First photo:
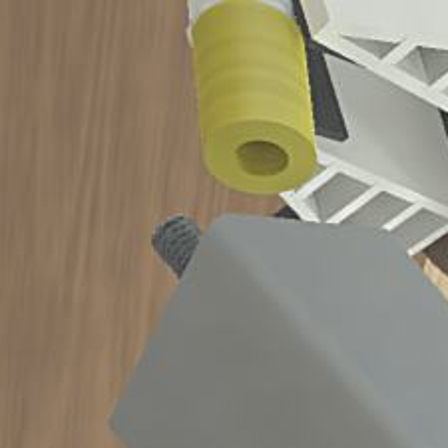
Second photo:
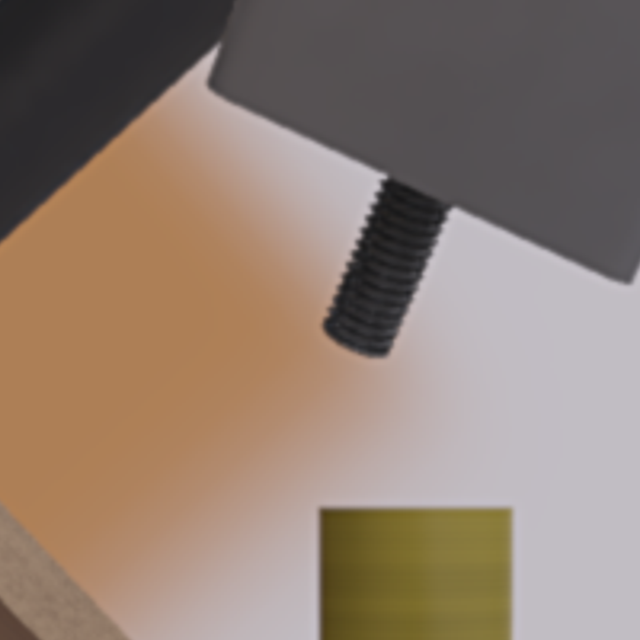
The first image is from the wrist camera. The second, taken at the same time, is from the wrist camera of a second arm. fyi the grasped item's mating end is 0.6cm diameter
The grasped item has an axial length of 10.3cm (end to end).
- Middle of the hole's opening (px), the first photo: [261, 158]
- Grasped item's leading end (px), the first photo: [171, 232]
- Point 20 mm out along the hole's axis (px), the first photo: [276, 298]
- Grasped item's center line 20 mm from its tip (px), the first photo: [273, 350]
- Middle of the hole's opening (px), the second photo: [415, 507]
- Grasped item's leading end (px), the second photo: [354, 341]
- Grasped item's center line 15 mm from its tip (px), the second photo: [431, 159]
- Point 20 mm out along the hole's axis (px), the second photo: [415, 225]
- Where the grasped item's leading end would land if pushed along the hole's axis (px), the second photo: [355, 508]
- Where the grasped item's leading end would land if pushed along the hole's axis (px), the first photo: [162, 138]
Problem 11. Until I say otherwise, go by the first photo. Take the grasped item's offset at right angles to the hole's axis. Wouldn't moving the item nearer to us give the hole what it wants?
No
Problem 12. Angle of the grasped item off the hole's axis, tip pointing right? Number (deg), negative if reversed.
-32.4
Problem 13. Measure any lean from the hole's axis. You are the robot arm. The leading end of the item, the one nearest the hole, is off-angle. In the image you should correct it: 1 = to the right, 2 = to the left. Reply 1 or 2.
1
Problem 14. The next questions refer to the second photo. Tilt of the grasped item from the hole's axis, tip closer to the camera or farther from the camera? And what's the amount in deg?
24.4° farther
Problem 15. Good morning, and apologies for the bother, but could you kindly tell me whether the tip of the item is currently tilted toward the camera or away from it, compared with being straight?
Away
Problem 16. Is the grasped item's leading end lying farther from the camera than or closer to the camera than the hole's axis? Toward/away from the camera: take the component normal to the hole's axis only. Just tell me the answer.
Farther
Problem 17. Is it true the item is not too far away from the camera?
No
